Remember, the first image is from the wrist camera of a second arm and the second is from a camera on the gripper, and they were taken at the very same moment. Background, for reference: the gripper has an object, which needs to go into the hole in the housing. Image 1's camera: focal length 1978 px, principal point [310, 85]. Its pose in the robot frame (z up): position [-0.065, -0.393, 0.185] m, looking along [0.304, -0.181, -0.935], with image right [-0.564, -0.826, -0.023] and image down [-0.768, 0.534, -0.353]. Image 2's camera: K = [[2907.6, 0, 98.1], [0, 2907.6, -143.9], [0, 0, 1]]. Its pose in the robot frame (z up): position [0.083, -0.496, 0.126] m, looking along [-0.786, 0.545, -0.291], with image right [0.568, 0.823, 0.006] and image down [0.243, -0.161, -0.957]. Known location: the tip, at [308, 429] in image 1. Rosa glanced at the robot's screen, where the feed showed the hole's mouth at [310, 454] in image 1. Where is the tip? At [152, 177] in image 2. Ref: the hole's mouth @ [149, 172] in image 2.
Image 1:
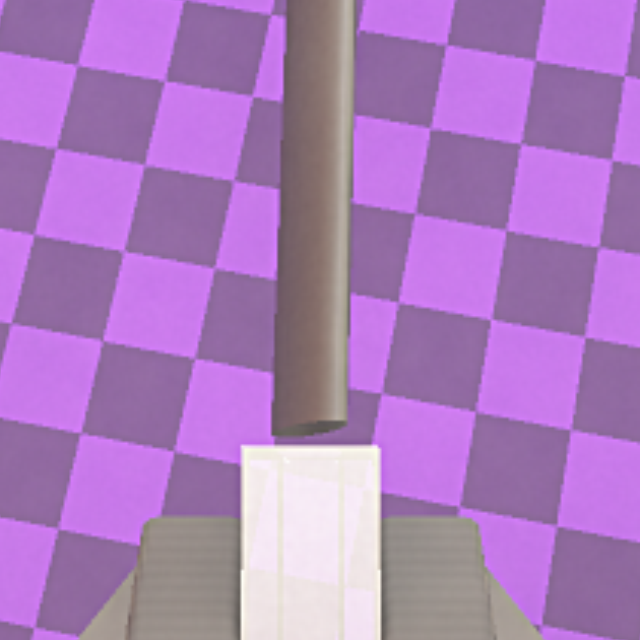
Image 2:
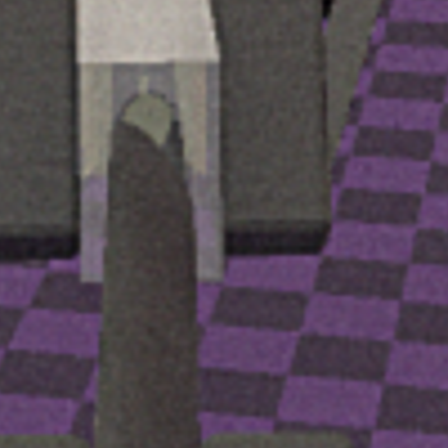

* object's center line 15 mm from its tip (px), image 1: [315, 203]
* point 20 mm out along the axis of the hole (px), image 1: [310, 147]
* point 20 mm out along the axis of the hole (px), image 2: [157, 282]
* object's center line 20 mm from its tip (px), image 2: [151, 325]
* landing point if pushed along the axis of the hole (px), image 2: [152, 169]
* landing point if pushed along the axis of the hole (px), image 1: [308, 454]

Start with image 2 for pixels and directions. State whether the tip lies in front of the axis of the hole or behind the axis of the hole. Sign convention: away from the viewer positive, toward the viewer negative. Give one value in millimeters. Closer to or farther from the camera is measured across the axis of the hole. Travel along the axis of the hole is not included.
-0.1

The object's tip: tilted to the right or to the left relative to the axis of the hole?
right

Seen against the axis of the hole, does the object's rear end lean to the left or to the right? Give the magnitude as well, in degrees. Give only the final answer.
2° left

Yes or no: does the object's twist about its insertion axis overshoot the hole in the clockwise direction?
No

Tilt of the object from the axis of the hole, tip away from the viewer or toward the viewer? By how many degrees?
6° toward

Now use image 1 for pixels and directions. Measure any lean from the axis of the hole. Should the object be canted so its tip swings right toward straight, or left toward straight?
Right

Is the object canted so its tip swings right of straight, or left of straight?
Left

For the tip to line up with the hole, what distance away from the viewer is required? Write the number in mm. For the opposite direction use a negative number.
0.1
